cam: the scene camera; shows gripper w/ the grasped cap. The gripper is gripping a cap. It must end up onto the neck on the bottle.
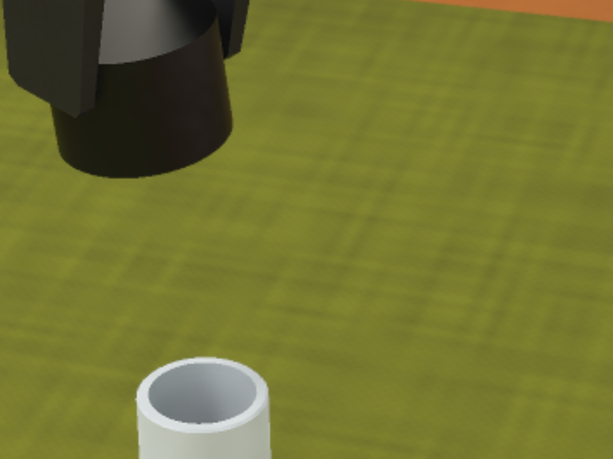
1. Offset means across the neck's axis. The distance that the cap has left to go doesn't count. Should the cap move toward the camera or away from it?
toward
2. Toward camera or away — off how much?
5.9 mm away from the camera.
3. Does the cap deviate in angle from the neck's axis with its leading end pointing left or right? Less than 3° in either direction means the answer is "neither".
Right
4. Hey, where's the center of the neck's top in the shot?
[202, 392]
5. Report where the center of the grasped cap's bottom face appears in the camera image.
[145, 136]
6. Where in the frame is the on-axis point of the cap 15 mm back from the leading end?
[128, 33]
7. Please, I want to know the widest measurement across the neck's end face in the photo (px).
132 px
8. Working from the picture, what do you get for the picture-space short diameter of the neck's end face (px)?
74 px
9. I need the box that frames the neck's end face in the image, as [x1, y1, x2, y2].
[136, 356, 268, 430]
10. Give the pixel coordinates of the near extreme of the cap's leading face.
[147, 178]
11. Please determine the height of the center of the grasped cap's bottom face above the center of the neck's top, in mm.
36.4 mm
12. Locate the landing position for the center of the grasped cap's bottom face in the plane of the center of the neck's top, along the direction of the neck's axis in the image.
[158, 370]
